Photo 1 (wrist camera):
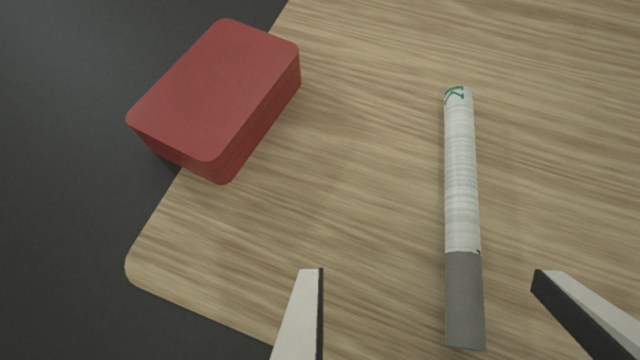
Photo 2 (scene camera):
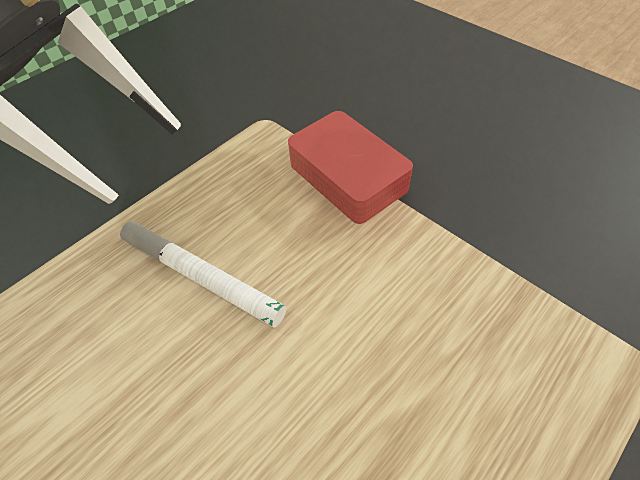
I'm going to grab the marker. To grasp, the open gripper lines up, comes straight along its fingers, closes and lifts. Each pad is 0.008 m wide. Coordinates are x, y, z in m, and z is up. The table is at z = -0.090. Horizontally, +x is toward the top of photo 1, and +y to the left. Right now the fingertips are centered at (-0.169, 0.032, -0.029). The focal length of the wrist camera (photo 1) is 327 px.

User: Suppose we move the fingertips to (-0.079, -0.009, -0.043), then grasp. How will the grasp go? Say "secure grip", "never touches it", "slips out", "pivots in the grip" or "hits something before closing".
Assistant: never touches it

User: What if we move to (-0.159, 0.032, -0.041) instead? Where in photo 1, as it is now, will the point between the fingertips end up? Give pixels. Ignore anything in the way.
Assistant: (413, 255)

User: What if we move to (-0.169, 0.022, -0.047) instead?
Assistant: (439, 287)
